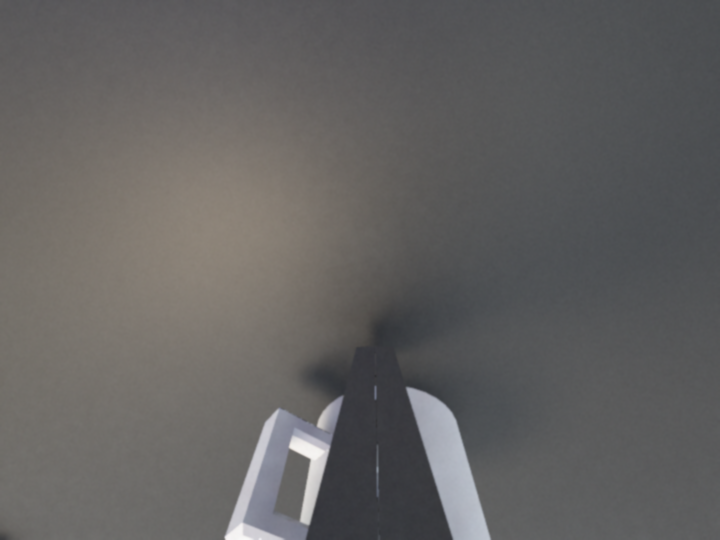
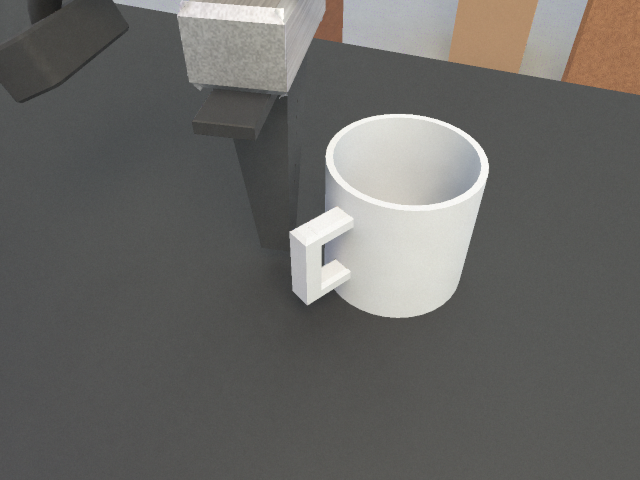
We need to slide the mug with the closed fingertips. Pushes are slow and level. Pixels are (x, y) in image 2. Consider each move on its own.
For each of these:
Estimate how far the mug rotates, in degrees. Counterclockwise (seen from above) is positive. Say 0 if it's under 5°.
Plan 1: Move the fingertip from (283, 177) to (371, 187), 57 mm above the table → 0
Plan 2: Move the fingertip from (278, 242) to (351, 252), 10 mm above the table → 0
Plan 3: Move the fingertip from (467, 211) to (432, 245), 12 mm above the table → -19
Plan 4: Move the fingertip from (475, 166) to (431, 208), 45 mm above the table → -19
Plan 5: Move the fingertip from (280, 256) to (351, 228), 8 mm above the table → -27
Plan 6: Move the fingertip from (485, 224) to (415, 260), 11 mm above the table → -27
